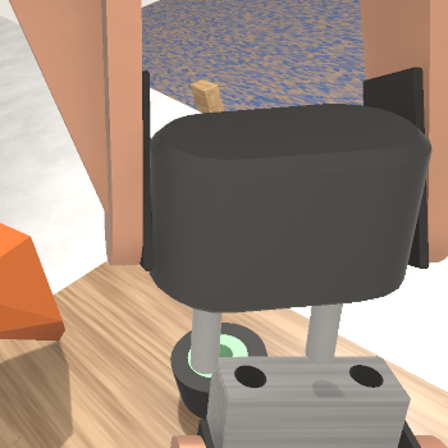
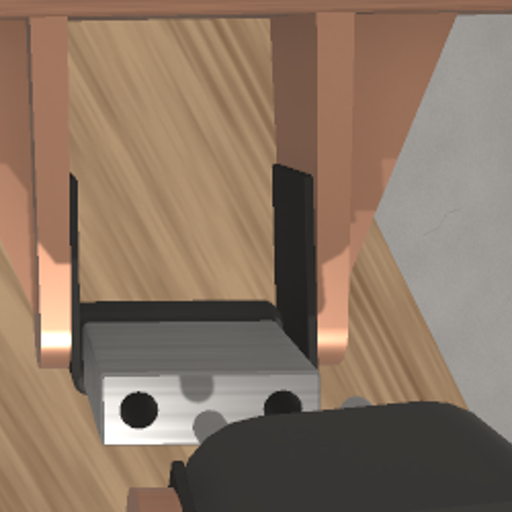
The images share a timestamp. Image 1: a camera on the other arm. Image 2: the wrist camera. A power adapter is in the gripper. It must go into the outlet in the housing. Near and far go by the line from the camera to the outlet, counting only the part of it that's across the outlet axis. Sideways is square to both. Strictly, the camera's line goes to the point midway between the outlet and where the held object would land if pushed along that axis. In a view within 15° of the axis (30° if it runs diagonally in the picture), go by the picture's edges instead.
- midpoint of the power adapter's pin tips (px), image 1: (261, 361)
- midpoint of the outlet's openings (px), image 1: (308, 376)
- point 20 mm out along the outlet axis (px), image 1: (327, 274)
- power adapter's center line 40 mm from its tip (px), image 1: (286, 136)
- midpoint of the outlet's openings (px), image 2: (210, 409)
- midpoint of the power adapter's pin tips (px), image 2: (281, 417)
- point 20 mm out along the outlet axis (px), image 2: (255, 490)
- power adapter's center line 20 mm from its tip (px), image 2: (348, 500)
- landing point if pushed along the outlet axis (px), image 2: (273, 405)
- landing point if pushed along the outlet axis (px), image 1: (259, 378)
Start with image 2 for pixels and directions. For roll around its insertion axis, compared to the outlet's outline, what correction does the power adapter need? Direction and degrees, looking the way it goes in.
Clockwise 4.0°
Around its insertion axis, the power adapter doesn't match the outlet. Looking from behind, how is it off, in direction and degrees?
Counter-clockwise by 4.0°
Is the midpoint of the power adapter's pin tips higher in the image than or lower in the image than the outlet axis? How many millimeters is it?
higher, 0.6 mm
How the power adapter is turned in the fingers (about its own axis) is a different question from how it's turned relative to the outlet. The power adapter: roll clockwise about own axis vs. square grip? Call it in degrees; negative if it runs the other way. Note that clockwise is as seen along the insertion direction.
-4.0
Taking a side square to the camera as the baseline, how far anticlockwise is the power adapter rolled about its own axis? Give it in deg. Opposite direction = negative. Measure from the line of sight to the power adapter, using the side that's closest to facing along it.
-34.0
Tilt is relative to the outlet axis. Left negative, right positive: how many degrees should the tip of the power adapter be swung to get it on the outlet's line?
2.3°
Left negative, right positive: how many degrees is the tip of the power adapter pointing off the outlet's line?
-2.3°
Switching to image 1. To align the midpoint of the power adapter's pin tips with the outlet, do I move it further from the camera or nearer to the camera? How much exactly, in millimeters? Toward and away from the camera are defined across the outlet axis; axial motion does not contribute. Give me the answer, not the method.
further, 3.9 mm
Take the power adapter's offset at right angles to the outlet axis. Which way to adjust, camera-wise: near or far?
Far.
